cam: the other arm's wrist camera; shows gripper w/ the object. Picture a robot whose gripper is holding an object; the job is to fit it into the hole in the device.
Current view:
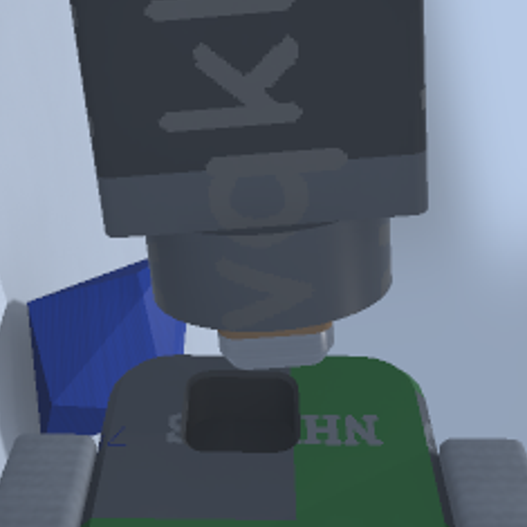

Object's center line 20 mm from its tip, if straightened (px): (276, 166)
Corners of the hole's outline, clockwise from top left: (191, 373), (293, 373), (296, 449), (183, 447)
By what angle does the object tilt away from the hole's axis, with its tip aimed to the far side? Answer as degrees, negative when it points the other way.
-2
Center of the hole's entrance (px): (241, 409)
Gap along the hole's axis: 12 mm
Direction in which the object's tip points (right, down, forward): [0.09, 0.94, 0.33]
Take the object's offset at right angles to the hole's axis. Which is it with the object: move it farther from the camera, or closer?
Move it farther from the camera, 3 mm.
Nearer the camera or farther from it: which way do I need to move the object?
Farther from it.
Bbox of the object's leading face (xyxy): [230, 309, 326, 371]
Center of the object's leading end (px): (276, 338)
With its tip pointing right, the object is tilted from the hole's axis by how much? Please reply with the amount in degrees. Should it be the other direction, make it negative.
4
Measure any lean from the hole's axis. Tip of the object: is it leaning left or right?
Right.
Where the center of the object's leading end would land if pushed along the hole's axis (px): (276, 427)
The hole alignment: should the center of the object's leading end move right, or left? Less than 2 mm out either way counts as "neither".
Left
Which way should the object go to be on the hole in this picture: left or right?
left
